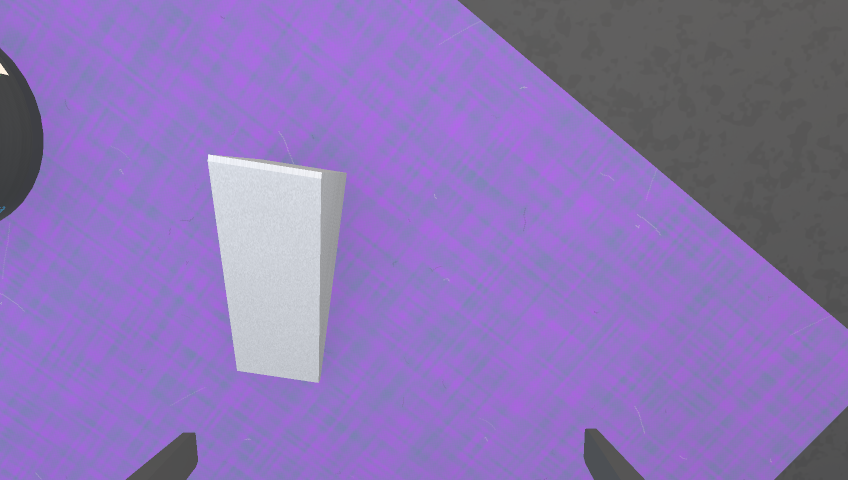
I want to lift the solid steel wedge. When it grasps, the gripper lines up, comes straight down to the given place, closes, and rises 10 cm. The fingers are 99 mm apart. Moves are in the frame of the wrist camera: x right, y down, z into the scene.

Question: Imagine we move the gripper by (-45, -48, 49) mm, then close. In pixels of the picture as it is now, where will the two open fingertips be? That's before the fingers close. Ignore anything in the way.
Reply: (145, 253) and (413, 250)

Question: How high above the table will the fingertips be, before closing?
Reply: 20 mm

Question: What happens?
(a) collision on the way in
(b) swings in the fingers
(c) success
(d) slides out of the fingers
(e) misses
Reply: c

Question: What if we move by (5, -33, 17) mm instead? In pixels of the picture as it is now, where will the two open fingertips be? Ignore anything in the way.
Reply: (243, 308) and (579, 304)
